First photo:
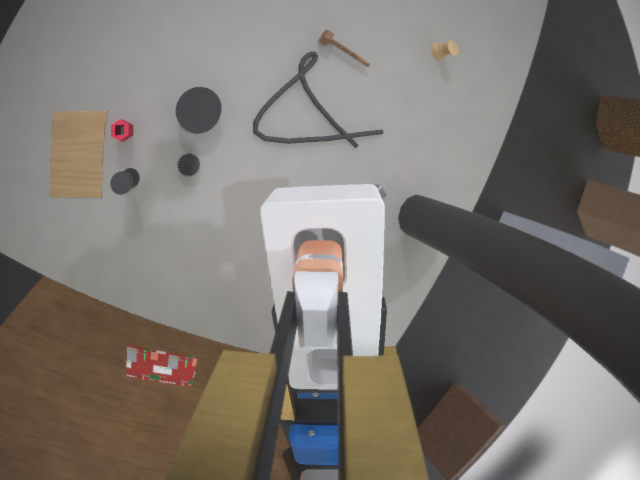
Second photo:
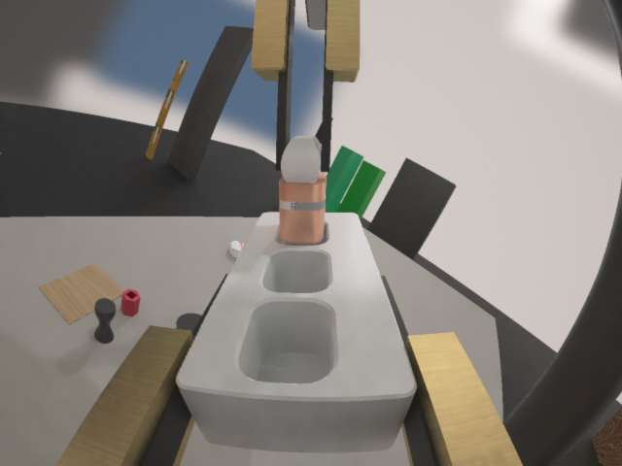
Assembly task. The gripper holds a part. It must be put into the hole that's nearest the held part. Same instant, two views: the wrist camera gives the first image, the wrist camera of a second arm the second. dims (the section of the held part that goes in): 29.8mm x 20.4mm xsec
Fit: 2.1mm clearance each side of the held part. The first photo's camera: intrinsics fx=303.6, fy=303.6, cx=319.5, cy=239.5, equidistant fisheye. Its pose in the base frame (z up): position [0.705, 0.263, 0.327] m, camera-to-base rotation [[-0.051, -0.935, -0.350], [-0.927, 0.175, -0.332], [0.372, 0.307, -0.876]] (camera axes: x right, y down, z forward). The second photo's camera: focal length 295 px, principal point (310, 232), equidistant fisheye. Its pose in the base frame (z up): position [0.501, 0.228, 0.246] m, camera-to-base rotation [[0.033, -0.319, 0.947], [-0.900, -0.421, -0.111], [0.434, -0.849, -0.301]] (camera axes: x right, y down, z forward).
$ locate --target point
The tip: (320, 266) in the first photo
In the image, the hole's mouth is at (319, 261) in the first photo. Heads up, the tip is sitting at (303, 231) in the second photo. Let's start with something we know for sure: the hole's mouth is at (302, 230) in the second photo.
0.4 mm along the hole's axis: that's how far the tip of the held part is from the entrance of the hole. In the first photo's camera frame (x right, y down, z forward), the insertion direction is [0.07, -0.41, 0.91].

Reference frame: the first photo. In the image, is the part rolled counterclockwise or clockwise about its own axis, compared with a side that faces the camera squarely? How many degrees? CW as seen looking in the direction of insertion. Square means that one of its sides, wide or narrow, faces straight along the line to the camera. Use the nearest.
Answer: 5 degrees counterclockwise
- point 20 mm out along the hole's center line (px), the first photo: (316, 283)
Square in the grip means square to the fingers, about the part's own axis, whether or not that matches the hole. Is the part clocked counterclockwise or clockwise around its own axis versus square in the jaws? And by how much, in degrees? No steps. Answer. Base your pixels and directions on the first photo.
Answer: 0 degrees
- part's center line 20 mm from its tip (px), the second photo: (303, 192)
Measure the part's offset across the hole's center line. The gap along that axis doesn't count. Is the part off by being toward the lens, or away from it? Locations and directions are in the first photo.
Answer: Away from the lens, 2 mm.
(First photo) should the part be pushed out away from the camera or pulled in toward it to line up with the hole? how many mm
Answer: pulled in toward the camera, 2 mm
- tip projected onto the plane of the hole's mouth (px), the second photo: (303, 232)
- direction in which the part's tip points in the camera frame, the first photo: [0.04, -0.41, 0.91]
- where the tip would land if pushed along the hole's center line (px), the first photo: (320, 266)
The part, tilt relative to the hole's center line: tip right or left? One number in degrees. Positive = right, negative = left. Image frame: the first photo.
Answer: -1
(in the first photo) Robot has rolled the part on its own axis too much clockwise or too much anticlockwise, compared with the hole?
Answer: clockwise
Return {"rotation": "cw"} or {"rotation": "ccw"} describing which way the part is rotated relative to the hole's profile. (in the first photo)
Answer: {"rotation": "cw"}
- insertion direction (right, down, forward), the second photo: [0.00, 0.93, 0.37]
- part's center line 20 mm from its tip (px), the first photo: (318, 289)
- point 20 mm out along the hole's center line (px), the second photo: (302, 192)
